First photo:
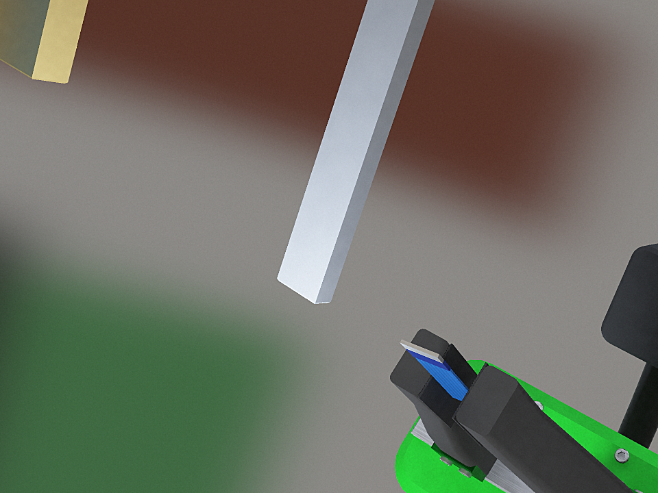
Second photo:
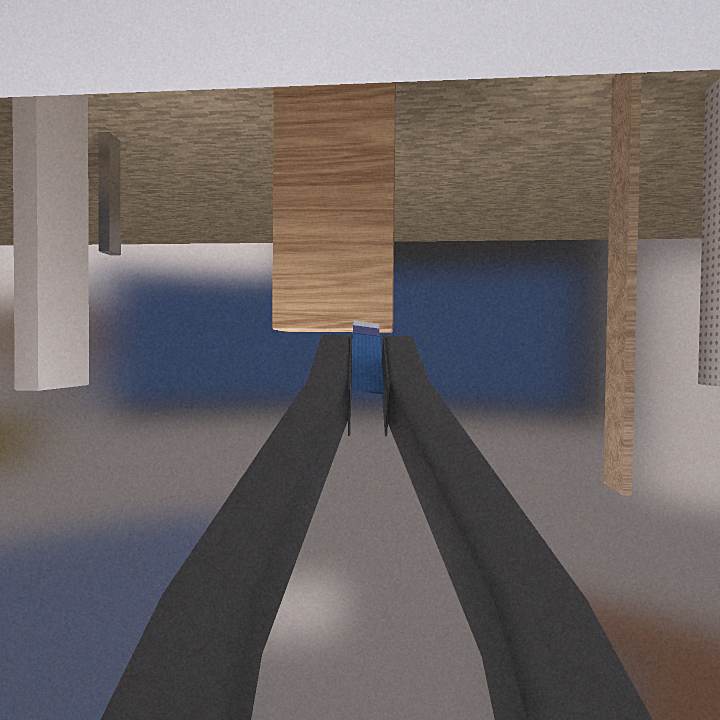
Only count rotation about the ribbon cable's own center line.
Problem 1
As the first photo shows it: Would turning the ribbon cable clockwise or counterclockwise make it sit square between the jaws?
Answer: clockwise
